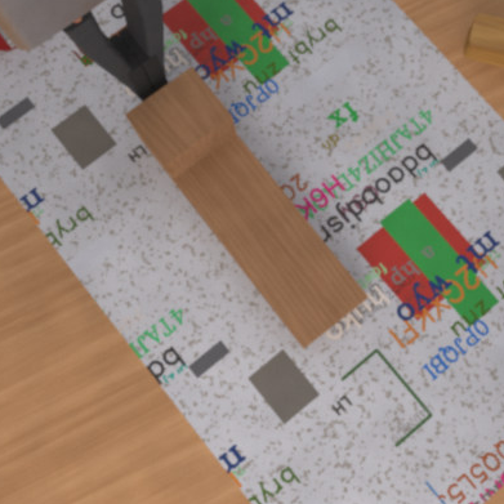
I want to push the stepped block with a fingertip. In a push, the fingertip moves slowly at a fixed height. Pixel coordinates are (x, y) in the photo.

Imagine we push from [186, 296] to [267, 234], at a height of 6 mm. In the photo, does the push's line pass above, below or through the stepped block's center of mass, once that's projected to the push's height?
Below it

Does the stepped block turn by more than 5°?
Yes
